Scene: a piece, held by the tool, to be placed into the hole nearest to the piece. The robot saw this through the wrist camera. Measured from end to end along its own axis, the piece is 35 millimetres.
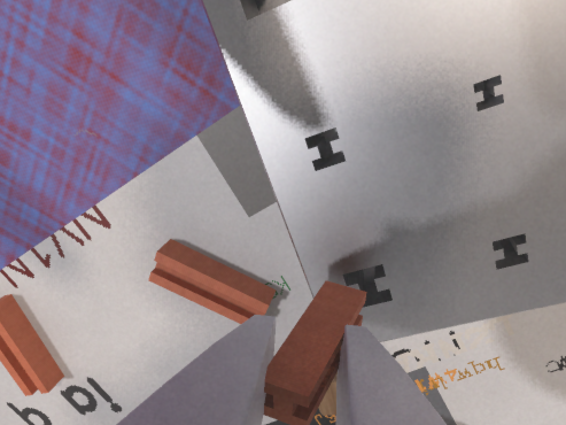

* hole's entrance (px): [367, 287]
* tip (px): [344, 303]
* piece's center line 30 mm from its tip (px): [292, 388]
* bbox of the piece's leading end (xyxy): [323, 280, 366, 324]
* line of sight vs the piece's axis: 40.8 degrees
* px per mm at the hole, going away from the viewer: 3.5
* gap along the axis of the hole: 11.4 mm
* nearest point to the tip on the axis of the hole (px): [365, 308]
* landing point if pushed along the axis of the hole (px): [347, 282]
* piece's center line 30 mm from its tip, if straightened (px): [330, 377]
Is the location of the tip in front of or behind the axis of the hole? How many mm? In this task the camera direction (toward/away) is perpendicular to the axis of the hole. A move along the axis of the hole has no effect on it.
in front, 0.6 mm
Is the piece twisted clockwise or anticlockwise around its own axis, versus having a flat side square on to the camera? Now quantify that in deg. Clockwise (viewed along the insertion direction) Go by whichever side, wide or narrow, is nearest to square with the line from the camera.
anticlockwise, 18.8 degrees
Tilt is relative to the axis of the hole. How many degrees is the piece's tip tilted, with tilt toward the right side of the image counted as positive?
13.9°
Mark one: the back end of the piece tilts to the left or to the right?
left
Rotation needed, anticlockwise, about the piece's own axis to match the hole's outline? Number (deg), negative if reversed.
+24.8
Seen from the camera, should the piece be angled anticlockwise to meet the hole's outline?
Yes
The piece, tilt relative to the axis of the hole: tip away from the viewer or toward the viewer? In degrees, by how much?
toward, 10.3 degrees
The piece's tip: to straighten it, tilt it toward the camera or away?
Away, by 10.3°.
